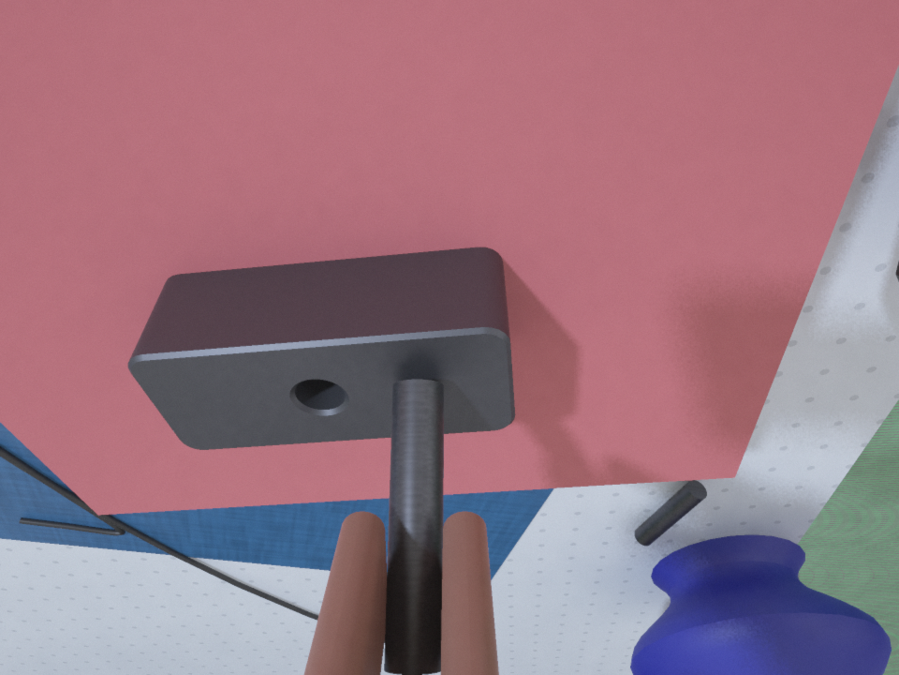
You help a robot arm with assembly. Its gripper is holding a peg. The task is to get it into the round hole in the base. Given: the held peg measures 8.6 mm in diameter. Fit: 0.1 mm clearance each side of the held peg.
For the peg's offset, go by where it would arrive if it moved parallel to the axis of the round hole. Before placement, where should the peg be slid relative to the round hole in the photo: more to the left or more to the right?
It should be slid more to the left.
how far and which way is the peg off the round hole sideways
17 mm right
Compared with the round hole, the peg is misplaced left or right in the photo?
Right
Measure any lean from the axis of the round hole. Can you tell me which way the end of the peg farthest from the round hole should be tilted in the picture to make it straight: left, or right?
Left
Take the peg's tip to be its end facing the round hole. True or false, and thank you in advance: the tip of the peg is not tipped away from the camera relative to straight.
True
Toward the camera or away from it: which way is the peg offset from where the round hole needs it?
Toward
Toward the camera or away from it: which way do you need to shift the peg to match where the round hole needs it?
Away
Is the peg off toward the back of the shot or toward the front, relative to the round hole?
Toward the front
